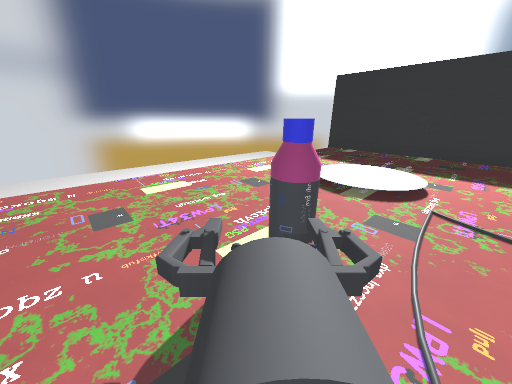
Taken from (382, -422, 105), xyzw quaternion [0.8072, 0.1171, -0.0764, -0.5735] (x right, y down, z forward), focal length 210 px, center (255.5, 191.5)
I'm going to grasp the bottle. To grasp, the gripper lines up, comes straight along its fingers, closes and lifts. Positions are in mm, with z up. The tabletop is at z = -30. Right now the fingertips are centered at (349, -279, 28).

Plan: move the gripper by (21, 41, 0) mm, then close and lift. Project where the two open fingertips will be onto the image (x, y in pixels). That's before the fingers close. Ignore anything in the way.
(261, 206) and (332, 206)

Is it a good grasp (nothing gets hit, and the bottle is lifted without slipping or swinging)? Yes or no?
No

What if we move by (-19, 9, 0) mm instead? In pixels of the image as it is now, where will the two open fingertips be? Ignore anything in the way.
(206, 215) and (285, 215)

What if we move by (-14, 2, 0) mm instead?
(207, 219) and (289, 220)
